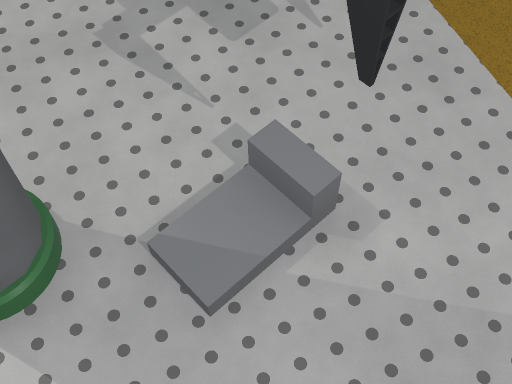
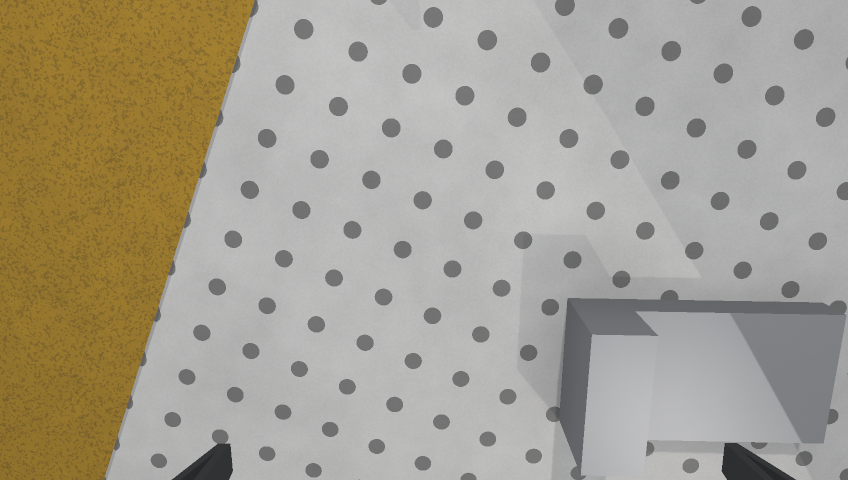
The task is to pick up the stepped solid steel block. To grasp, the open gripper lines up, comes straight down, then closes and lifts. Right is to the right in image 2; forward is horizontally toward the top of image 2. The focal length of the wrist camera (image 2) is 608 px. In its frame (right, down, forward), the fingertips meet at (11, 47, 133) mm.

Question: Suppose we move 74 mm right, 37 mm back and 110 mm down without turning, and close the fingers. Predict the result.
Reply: It's held firmly, and lifts cleanly.

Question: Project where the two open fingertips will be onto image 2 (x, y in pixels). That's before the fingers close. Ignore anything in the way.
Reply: (506, 384) and (771, 383)
